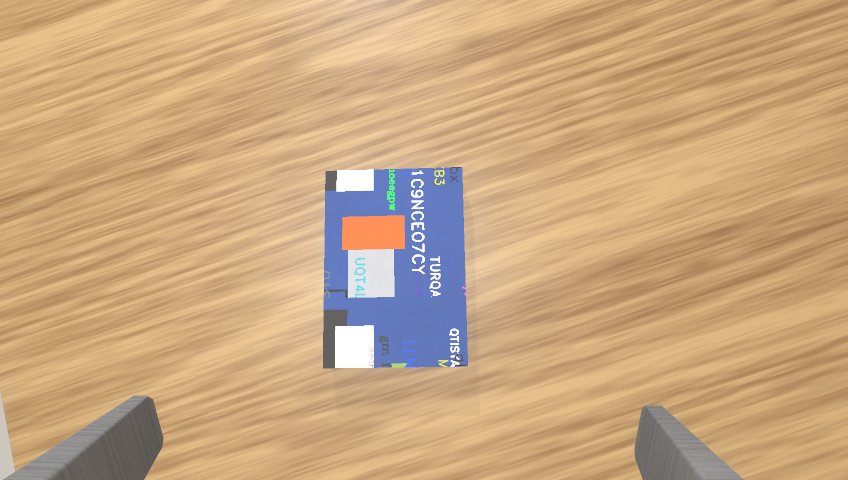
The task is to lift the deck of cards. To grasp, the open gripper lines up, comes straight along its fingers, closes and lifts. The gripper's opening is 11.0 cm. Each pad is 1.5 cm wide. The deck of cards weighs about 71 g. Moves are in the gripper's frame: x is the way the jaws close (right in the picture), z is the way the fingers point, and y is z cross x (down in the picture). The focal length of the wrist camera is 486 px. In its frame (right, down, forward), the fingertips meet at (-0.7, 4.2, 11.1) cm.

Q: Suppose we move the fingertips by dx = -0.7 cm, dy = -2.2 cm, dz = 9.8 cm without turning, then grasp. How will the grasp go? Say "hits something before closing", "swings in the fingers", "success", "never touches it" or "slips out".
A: never touches it

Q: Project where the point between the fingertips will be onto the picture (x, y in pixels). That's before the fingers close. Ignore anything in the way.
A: (399, 204)

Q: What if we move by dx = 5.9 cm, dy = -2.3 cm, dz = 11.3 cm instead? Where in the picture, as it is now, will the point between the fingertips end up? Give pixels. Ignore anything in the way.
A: (557, 191)

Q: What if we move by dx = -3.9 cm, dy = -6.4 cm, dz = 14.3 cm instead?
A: (336, 86)
